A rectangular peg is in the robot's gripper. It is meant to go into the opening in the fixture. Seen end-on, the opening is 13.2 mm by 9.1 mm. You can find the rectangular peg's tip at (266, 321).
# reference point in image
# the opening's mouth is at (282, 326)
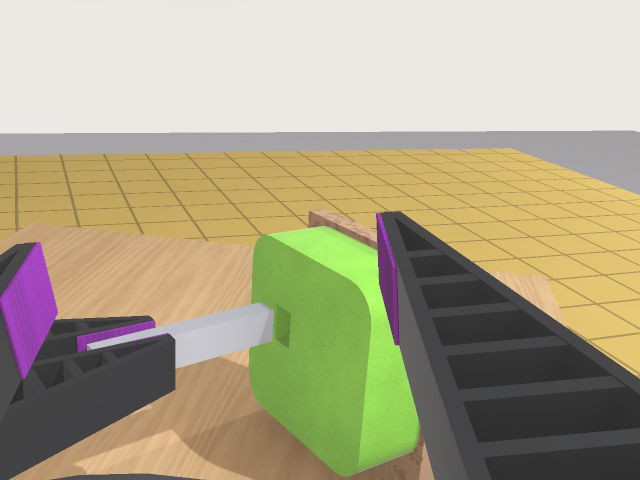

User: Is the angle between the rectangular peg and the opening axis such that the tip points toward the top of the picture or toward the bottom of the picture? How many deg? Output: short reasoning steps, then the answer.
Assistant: Tip at (266, 321)
30 mm back along its center line: (189, 341)
If it were straight, that would be at (185, 339)
The difference has a component of 3.0 px toward the bottom of the picture
At about 3.18 px/mm, that's 3.0 / 3.18 = 0.9 mm
Its rear end leans asin(0.9 / 30) = 2° that way, so its tip points toward the top of the picture
So: up, 2°
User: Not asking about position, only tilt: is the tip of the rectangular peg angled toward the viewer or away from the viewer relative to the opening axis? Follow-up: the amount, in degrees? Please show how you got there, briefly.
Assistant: If it were straight, the rectangular peg would be seen about 61° from end-on
It's seen about 56° from end-on
Its rear end leans 61 - 56 = 5° toward the viewer, so its tip points away from the viewer
So: away, 5°
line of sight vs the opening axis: 60°
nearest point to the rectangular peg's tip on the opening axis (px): (266, 330)
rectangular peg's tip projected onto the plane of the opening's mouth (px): (282, 317)
